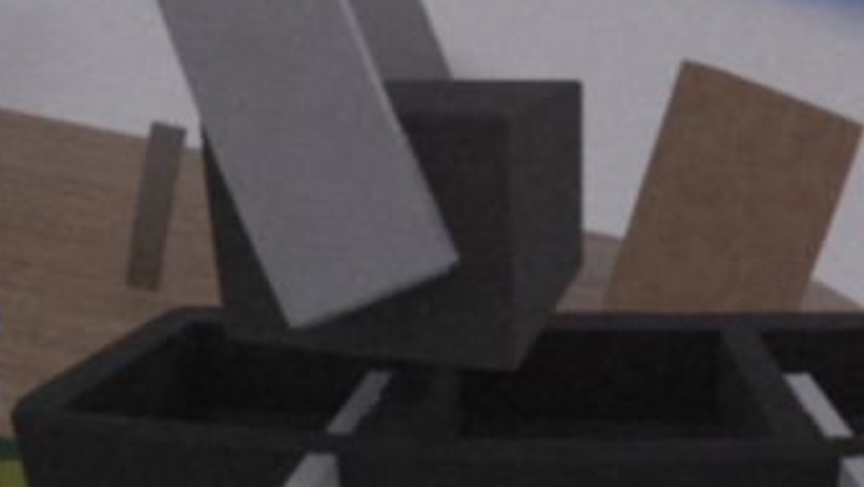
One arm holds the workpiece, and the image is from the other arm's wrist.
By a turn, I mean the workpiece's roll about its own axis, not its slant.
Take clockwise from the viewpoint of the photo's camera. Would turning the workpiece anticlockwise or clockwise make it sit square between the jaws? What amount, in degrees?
10.8° anticlockwise

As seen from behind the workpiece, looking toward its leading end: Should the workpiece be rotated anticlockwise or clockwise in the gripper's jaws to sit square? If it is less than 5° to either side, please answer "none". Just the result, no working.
Anticlockwise

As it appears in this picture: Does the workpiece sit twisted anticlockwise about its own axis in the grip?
No

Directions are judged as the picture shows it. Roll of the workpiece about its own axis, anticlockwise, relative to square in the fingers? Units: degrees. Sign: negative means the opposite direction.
-10.8
